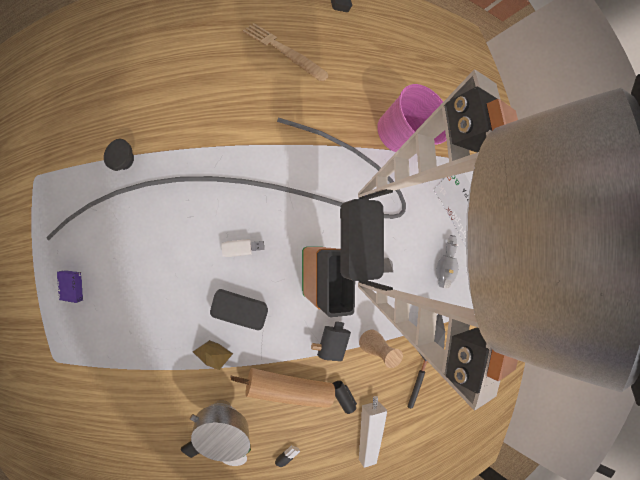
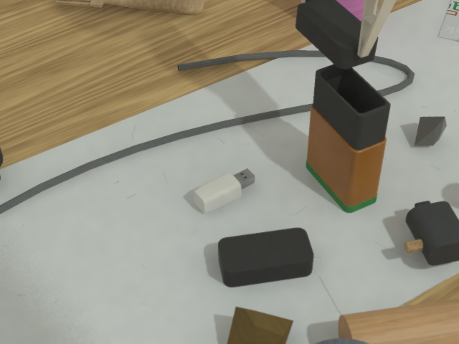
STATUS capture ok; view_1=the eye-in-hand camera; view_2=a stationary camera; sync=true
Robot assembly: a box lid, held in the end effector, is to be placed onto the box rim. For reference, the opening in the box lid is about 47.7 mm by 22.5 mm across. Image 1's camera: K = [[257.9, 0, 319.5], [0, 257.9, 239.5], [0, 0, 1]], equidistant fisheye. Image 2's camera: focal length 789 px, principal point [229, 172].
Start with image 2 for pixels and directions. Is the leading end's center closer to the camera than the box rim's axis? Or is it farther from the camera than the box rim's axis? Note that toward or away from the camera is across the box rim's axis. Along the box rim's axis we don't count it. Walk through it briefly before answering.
Image 2: leading end at [334, 42], box rim at [352, 88]
Image 1: leading end at [357, 239], box rim at [341, 284]
Let g be the gap along the axis, d the offset away from image 2's camera, and s the offset to the right in image 2
s ≈ -12.8 mm
In image 2 it looks 24.7 mm out along the axis: 0.78 g + 0.62 d + 0.01 s = 24.7
In image 1 it looks -31.2 mm across the axis (down is positive): -0.98 d + 0.2 s = -31.2
Solving: g = 8.6 mm, d = 29.2 mm
Answer: farther

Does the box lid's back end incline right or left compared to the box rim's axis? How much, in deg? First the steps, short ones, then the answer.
Leading end at [334, 42]
10 mm back along its center line: [336, 26]
If it were straight, that would be at [335, 27]
The difference has a component of 0.7 px right
At about 1.8 px/mm, that's 0.7 / 1.8 = 0.4 mm
Its back end leans asin(0.4 / 10) = 2° that way, so its leading end points left
Answer: right, 2°

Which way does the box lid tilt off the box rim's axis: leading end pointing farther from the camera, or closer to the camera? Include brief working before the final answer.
Leading end at [334, 42]
10 mm back along its center line: [336, 26]
If it were straight, that would be at [335, 27]
The difference has a component of 0.3 px farther from the camera
At about 1.03 px/mm, that's 0.3 / 1.03 = 0.3 mm
Its back end leans asin(0.3 / 10) = 2° that way, so its leading end points closer to the camera
Answer: closer

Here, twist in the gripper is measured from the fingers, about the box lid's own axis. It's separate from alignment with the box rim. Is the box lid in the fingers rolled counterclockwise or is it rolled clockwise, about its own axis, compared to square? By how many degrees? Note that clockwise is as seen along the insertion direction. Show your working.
Across its leading end, its midline runs from [315, 47] to [352, 36]
Square in the fingers, that would run from [315, 47] to [352, 36]
So it's rolled about 0°
Answer: 0°
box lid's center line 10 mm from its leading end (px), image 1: [364, 239]
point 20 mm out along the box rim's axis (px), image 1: [353, 289]
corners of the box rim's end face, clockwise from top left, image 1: [327, 251], [355, 251], [354, 314], [327, 317]
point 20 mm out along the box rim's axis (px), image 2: [355, 58]
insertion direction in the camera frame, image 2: [0.01, 0.71, 0.71]
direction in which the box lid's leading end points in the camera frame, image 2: [-0.03, 0.73, 0.69]
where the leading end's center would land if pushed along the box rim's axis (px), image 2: [332, 54]
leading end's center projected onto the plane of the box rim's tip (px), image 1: [352, 239]
